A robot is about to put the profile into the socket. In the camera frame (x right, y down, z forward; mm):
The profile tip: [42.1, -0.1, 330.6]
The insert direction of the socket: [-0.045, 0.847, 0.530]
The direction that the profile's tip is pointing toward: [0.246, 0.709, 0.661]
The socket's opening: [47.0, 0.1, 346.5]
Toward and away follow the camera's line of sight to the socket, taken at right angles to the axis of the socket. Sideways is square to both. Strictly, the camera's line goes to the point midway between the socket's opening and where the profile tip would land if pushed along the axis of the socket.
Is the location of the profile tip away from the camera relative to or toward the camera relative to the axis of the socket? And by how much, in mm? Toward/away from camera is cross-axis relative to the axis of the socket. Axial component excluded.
14 mm toward
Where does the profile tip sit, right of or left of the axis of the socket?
Left
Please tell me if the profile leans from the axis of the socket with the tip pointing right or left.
Right
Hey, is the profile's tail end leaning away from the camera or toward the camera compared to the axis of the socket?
Toward
